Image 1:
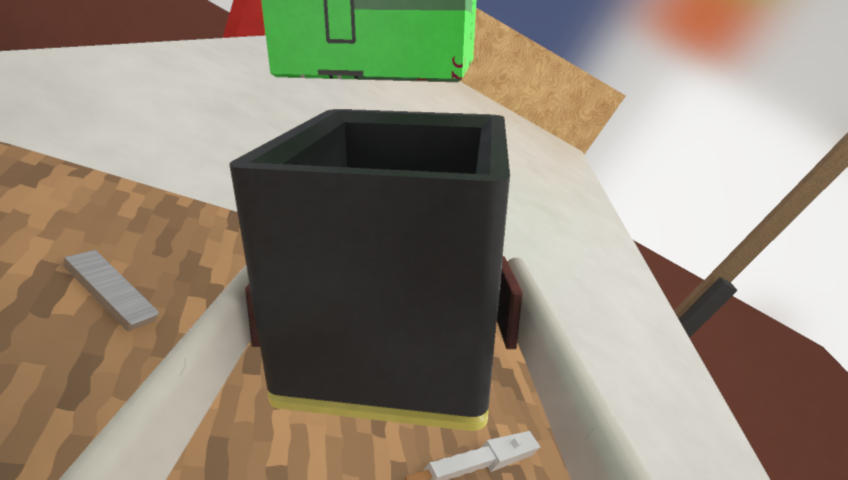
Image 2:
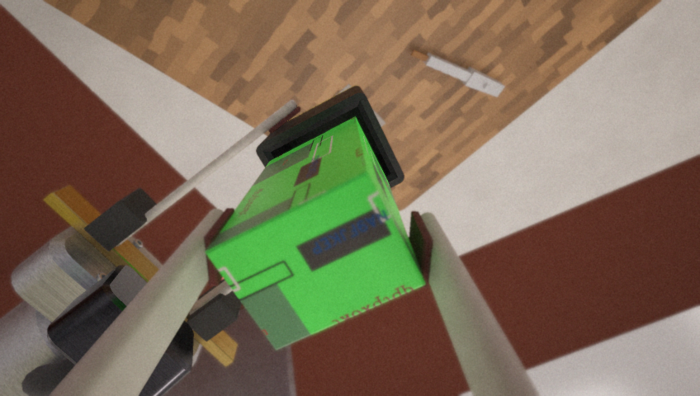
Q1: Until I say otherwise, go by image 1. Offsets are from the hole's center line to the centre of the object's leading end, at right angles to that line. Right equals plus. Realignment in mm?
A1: 0.7 mm
